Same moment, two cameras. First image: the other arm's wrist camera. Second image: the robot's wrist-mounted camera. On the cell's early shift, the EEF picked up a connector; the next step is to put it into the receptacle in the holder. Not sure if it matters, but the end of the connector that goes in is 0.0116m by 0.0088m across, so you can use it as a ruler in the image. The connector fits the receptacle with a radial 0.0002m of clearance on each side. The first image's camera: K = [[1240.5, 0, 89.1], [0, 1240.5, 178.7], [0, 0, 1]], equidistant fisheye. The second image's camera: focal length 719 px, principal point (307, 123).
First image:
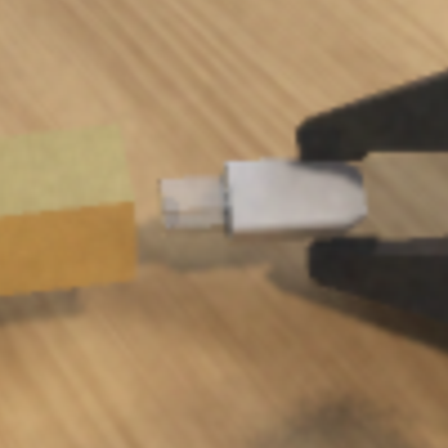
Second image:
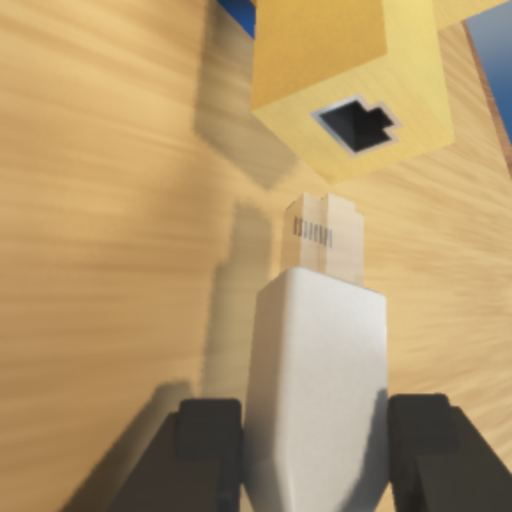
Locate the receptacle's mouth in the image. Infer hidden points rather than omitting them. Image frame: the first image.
(128, 201)

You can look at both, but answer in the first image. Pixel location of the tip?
(160, 208)

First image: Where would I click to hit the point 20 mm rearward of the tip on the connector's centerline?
(246, 203)

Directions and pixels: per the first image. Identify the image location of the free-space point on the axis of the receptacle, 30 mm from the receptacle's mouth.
(262, 186)

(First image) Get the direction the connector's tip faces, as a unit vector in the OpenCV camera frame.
[-1.00, 0.06, -0.03]

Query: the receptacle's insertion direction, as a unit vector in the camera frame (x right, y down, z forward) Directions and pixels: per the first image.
[-0.99, 0.11, -0.05]

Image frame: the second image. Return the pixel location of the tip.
(323, 211)

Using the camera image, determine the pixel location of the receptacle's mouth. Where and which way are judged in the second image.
(355, 127)

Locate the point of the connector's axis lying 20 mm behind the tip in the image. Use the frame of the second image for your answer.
(319, 324)

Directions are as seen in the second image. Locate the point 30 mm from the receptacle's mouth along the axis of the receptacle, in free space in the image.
(366, 300)

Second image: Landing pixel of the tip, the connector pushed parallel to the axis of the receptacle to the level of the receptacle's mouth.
(322, 171)

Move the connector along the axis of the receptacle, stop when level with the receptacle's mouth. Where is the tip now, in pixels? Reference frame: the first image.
(124, 212)

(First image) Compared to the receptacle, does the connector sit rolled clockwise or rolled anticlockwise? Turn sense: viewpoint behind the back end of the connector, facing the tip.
anticlockwise

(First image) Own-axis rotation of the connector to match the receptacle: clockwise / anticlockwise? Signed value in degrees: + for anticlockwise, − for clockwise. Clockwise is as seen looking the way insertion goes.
-27

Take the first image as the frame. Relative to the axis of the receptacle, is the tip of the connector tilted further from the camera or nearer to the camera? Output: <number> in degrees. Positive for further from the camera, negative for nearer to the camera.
+1

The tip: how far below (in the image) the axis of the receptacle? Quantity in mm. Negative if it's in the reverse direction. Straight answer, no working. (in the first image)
+2.3

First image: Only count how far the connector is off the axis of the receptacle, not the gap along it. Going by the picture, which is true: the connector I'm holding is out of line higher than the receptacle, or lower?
lower

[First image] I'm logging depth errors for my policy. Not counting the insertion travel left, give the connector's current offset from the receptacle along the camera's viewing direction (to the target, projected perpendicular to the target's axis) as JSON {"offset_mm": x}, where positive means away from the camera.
{"offset_mm": 13.2}

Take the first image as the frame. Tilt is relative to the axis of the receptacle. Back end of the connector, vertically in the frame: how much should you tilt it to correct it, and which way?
3°, up

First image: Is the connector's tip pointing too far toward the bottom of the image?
No
